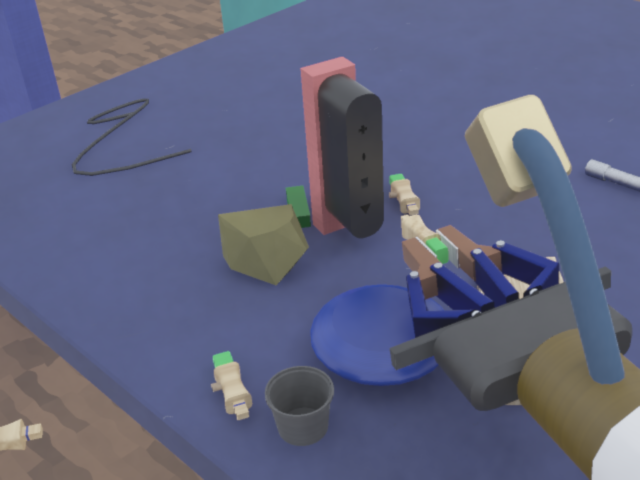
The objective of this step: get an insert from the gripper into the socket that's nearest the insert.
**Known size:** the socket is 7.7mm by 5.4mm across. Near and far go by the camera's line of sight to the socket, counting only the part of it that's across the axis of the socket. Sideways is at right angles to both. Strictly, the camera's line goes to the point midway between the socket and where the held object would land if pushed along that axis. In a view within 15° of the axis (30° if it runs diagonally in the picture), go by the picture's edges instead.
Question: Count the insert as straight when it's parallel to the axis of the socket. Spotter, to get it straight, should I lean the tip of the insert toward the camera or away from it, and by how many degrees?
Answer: Toward the camera, 9°
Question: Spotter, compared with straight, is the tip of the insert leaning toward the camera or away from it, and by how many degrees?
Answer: Away from the camera, 9°
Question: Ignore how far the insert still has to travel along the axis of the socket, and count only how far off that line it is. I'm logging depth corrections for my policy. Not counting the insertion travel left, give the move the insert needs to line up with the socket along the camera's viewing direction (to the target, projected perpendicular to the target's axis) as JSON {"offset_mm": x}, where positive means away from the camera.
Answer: {"offset_mm": -1.9}
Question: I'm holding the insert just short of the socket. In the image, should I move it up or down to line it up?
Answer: up
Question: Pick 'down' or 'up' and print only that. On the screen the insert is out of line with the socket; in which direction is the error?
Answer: down
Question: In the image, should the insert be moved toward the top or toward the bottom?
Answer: Top
